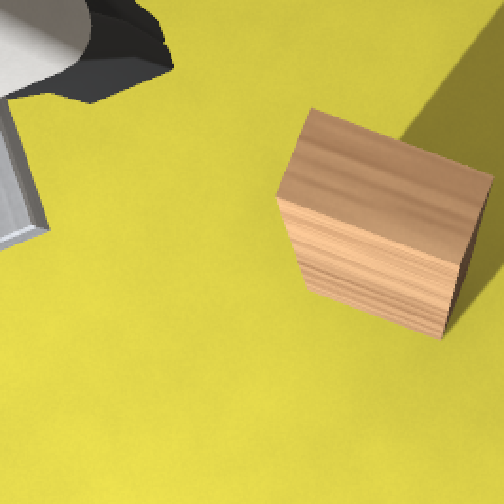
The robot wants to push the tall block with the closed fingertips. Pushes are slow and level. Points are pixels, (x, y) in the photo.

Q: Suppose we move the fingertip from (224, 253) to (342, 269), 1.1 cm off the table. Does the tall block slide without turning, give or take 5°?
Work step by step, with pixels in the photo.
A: In the photo, it goes mostly right.
The center of mass is at (386, 242). Projected to the push's height, it's at (386, 276).
The push's line passes through the center of mass.
Pushing right, through the center of mass, slides it with almost no turn.
Answer: Yes.
